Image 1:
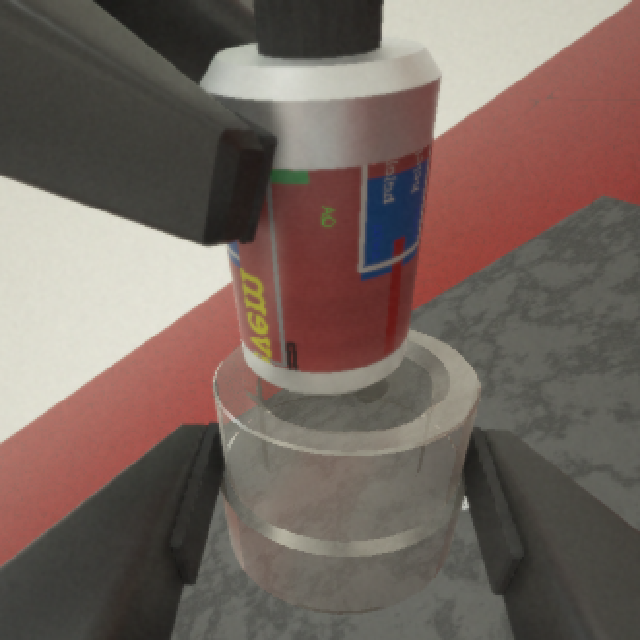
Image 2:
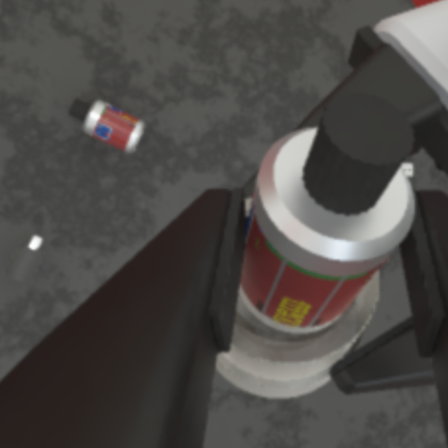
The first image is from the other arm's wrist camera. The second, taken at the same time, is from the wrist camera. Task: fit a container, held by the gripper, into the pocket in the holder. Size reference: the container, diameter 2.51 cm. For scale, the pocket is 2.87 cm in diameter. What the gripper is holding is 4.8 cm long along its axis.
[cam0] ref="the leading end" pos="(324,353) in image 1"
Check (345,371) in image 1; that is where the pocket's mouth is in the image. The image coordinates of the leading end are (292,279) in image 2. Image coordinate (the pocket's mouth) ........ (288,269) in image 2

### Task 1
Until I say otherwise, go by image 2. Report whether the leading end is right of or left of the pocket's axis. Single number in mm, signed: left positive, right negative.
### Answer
-1.5
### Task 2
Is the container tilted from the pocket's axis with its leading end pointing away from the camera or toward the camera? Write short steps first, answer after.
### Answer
Leading end at (292,279)
30 mm back along its center line: (330,203)
If it were straight, that would be at (309,209)
The difference has a component of 11.3 px away from the camera
At about 5.27 px/mm, that's 11.3 / 5.27 = 2.1 mm
Its rear end leans asin(2.1 / 30) = 4° that way, so its leading end points toward the camera
Answer: toward
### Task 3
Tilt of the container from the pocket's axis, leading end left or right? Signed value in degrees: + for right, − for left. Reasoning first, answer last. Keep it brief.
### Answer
Leading end at (292,279)
30 mm back along its center line: (330,203)
If it were straight, that would be at (309,209)
The difference has a component of 19.8 px right
At about 6.19 px/mm, that's 19.8 / 6.19 = 3.2 mm
Its rear end leans asin(3.2 / 30) = 6° that way, so its leading end points left
Answer: -6
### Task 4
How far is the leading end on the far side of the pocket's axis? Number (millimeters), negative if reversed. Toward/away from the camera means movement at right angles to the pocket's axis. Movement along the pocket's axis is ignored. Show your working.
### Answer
Image 2: leading end at (292,279), pocket at (288,269)
Image 1: leading end at (324,353), pocket at (345,371)
Let g be the gap along the axis, d the offset away from image 2's camera, and s the offset to the right in image 2
s ≈ 1.5 mm
In image 2 it looks -1.9 mm out along the axis: 0.4 g + 0.92 d - 0.02 s = -1.9
In image 1 it looks 2.7 mm out along the axis: 0.88 g - 0.32 d - 0.36 s = 2.7
Solving: g = 2.5 mm, d = -3.1 mm
Answer: -3.1
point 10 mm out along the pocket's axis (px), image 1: (347,310)
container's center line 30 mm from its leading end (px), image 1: (320,124)
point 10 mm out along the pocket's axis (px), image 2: (291,250)
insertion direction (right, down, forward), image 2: [-0.07, 0.46, 0.88]
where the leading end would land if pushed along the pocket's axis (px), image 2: (291,284)
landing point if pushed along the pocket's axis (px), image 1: (324,368)
